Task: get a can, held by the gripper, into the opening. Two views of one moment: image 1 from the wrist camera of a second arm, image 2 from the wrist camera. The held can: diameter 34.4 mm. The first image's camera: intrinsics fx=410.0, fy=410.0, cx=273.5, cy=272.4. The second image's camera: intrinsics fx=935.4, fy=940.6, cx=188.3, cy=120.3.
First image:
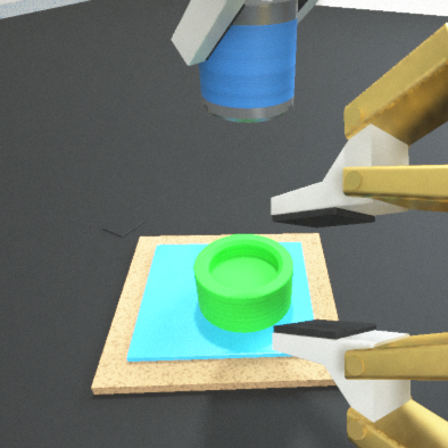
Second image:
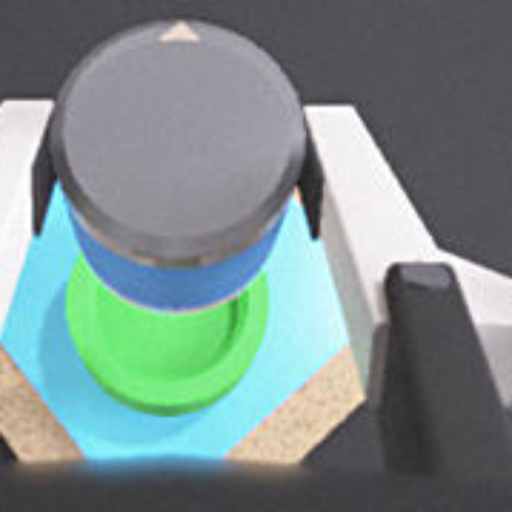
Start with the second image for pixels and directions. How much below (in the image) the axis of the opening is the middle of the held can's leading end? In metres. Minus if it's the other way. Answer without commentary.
0.0043

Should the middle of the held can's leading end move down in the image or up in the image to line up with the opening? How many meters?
up, 0.0043 m

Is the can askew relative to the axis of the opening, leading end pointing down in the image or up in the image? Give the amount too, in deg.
0.0°
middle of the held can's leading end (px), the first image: (248, 107)
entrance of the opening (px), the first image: (243, 262)
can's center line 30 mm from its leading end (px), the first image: (245, 15)
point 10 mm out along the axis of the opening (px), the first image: (243, 247)
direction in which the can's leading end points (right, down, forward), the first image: [-0.02, 0.75, 0.66]
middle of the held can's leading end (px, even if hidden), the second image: (176, 215)
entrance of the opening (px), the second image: (168, 298)
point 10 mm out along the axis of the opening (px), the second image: (168, 288)
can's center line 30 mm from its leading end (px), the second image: (177, 148)
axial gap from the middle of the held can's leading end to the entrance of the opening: 0.0786 m
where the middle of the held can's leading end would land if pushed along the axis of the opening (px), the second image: (174, 315)
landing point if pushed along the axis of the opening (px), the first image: (252, 264)

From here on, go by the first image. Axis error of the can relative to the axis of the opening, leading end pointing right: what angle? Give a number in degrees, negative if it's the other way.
0.0
